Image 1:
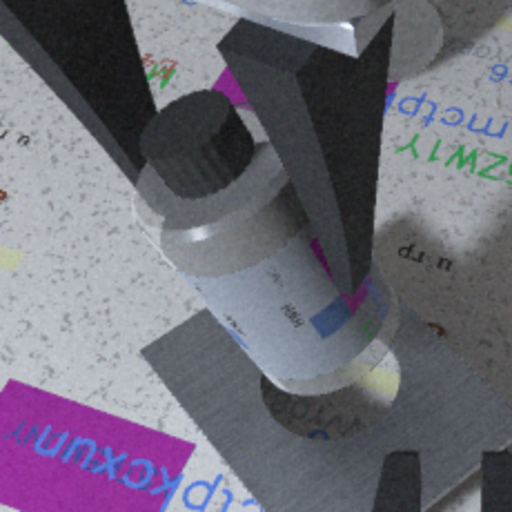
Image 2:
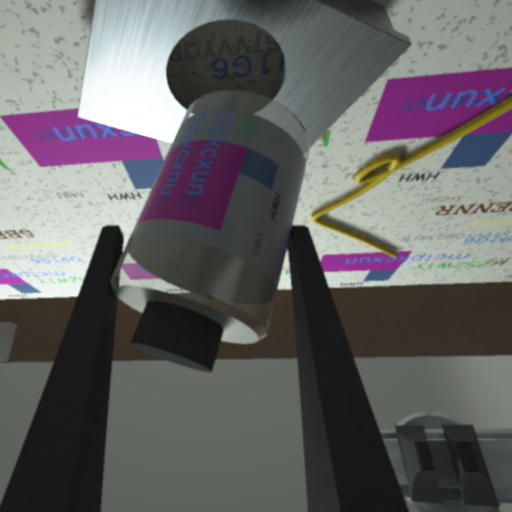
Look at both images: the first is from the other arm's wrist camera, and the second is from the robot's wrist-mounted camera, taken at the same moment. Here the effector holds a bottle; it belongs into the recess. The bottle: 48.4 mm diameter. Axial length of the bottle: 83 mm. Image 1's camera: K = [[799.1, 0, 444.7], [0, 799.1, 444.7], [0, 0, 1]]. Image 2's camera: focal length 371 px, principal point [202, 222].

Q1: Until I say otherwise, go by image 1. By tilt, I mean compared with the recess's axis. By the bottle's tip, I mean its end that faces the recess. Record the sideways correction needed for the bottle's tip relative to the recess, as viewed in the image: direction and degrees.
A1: Left, 14°
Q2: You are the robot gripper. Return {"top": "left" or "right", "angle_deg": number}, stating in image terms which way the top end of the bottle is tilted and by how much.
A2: {"top": "left", "angle_deg": 14}
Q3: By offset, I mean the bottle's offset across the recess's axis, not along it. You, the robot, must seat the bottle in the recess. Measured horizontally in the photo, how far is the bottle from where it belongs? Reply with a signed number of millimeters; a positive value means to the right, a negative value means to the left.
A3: +4.4 mm
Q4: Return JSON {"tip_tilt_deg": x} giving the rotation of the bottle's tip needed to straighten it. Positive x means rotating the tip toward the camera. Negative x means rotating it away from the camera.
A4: {"tip_tilt_deg": -10}
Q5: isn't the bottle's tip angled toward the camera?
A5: yes
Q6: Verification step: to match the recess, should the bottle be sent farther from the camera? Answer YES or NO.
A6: YES
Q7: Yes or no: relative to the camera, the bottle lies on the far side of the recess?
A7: No
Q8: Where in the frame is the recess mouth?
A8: [330, 377]
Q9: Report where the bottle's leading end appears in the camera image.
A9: [331, 335]
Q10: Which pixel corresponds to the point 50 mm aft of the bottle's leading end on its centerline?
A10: [253, 223]
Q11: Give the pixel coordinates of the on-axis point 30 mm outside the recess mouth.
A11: [316, 331]
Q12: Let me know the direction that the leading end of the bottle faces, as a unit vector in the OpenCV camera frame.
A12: [0.30, 0.49, 0.82]
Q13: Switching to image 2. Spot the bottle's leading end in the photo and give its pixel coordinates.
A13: [245, 137]
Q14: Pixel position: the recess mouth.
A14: [225, 77]
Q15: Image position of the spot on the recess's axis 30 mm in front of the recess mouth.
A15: [227, 130]
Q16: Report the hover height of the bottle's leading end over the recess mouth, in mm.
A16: 33.2 mm
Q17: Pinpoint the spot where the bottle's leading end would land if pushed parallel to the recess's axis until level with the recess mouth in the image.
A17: [241, 78]
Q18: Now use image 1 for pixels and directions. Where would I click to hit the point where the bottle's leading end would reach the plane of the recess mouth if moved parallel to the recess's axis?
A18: [345, 386]
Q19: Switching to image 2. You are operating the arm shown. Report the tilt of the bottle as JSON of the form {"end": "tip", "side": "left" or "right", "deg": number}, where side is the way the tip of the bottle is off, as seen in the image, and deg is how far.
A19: {"end": "tip", "side": "right", "deg": 17}
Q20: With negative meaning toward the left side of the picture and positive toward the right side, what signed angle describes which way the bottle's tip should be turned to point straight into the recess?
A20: -17°
